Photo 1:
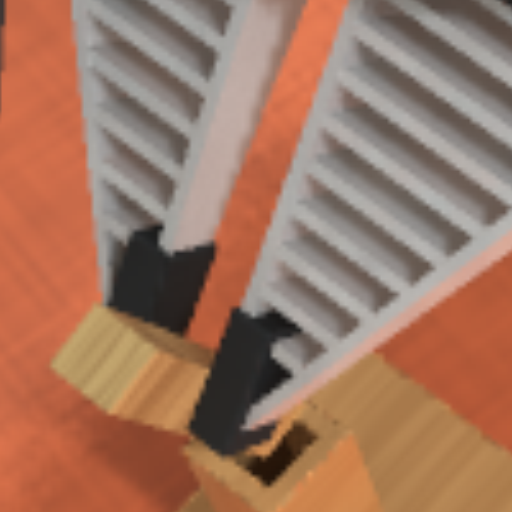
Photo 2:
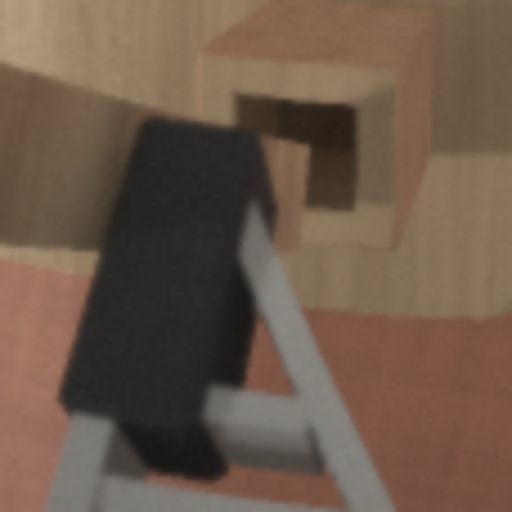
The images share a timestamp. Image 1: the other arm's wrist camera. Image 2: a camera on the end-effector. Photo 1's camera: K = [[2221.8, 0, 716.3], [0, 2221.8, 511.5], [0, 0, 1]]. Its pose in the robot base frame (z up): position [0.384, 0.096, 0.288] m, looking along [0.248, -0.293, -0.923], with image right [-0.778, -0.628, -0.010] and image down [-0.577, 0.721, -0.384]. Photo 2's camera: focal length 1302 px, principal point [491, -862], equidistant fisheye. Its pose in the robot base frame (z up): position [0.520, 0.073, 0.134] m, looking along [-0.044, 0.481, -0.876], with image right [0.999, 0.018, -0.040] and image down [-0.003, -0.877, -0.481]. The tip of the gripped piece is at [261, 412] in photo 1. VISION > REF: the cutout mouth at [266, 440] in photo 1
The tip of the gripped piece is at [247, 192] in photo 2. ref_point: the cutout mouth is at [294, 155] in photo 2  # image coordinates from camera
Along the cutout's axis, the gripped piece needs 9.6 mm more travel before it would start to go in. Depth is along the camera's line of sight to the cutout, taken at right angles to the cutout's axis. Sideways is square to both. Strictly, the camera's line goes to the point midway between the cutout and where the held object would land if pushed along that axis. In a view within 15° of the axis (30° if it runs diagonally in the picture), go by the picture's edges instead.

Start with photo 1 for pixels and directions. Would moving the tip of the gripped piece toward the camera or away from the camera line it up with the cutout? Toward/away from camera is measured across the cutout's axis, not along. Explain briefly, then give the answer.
Photo 1: leading end at [261, 412], cutout at [266, 440]
Photo 2: leading end at [247, 192], cutout at [294, 155]
Let g be the gap along the axis, d the offset away from photo 1's camera, and s the offset to the right in photo 1
s ≈ 0.9 mm
In photo 1 it looks 3.4 mm out along the axis: 0.45 g + 0.89 d = 3.4
In photo 2 it looks -1.0 mm across the axis (right is positive): 0.99 d + 0.12 s = -1.0
Solving: g = 9.8 mm, d = -1.1 mm
Answer: Away

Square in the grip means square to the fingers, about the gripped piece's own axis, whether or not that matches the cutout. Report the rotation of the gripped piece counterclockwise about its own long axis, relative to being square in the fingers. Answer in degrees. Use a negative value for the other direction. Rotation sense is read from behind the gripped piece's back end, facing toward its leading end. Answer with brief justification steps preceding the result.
Across its leading end, its midline runs from [241, 438] to [281, 386]
Square in the fingers, that would run from [242, 438] to [280, 386]
So it's rolled about 1° clockwise
Answer: -1

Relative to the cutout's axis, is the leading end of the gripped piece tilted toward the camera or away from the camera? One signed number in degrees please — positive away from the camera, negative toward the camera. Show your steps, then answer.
Leading end at [261, 412]
50 mm back along its center line: [107, 359]
If it were straight, that would be at [162, 201]
The difference has a component of 107.4 px toward the camera
At about 8.66 px/mm, that's 107.4 / 8.66 = 12.4 mm
Its back end leans asin(12.4 / 50) = 14° that way, so its leading end points away from the camera
Answer: +14

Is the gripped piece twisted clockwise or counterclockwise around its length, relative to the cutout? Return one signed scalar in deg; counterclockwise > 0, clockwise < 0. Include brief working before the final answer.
Across its leading end, its midline runs from [241, 438] to [281, 386]
Matched to the cutout, that would run from [241, 438] to [281, 386]
So it's rolled about 0°
Answer: 0

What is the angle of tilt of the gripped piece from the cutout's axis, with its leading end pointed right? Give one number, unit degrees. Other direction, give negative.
+13

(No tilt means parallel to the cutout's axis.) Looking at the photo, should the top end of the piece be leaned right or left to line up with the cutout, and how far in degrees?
Right, 13°

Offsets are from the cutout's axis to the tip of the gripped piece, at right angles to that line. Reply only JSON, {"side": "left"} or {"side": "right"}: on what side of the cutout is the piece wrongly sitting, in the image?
{"side": "right"}

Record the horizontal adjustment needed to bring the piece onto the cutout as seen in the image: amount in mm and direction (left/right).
0.9 mm left
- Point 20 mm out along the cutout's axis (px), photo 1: [232, 370]
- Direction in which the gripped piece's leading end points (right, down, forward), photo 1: [0.10, 0.06, 0.99]
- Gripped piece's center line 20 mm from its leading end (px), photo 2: [126, 175]
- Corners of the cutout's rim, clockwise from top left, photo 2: [235, 94], [356, 106], [354, 213], [233, 201]
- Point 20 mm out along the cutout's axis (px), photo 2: [233, 234]
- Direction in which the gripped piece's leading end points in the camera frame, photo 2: [0.16, 0.73, 0.67]
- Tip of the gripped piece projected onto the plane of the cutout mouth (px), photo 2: [275, 158]
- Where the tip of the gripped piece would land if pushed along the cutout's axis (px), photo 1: [276, 444]

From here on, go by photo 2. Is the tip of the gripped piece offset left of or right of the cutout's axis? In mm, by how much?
Left, 1.0 mm

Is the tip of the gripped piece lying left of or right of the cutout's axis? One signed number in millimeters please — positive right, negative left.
-1.0

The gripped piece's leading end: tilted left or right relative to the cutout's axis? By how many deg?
Right, 16 degrees

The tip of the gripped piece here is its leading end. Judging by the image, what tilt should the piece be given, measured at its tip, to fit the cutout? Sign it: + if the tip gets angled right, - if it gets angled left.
-16°
